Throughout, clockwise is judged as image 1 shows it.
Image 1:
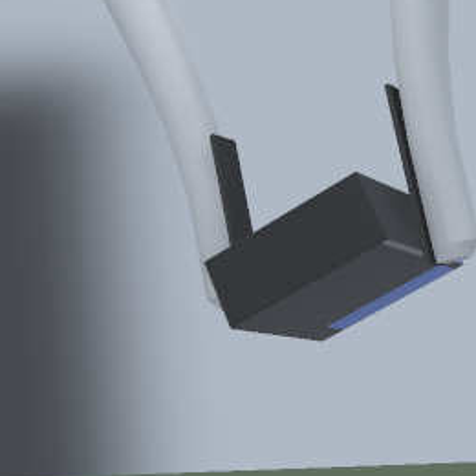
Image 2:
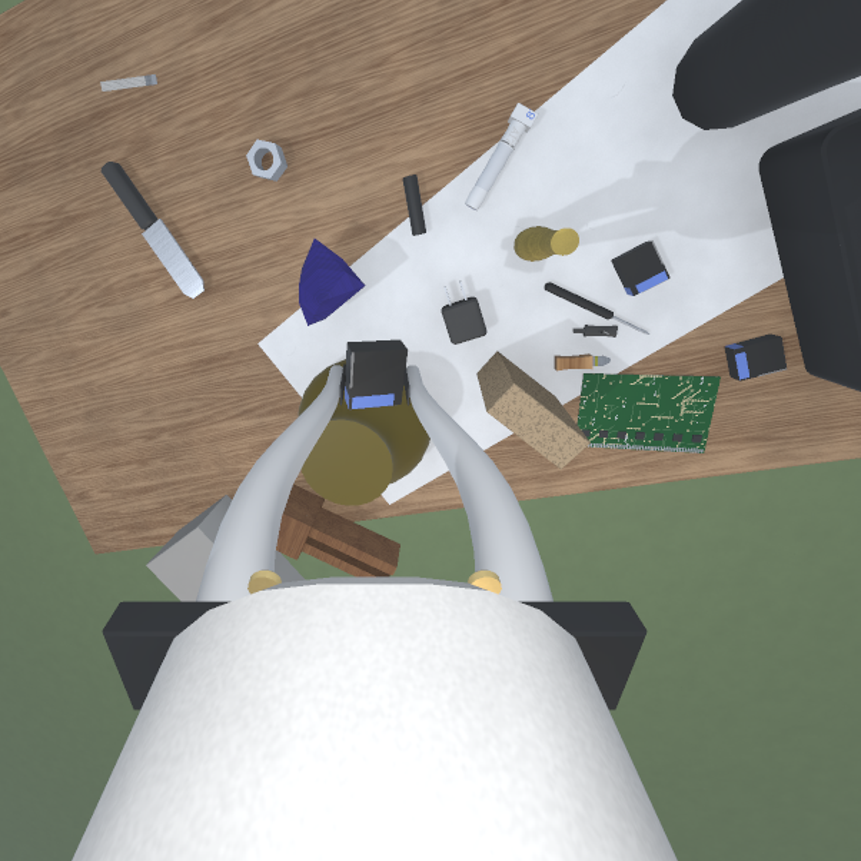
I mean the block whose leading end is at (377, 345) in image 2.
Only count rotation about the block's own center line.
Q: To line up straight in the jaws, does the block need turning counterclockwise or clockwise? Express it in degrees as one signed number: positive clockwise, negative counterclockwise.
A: +15.1
